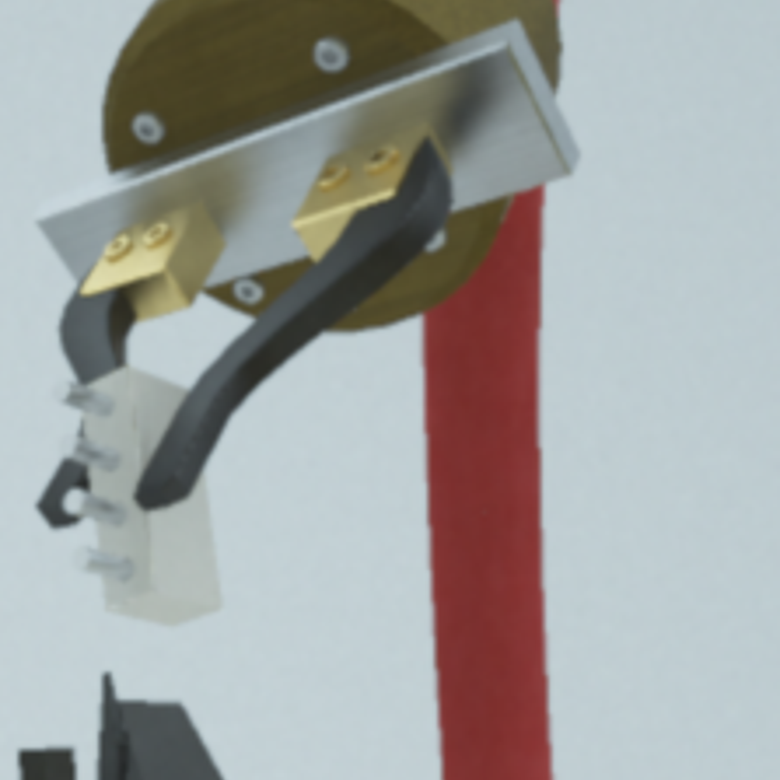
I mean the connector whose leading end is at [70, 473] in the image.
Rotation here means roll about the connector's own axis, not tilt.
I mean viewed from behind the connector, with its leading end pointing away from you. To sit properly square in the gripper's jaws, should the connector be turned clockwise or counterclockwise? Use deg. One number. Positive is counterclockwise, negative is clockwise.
+10
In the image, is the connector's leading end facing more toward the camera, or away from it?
toward
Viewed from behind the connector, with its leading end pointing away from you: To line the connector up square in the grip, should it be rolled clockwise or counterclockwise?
counterclockwise
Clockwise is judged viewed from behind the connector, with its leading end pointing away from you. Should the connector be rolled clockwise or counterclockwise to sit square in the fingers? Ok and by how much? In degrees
counterclockwise, 10 deg
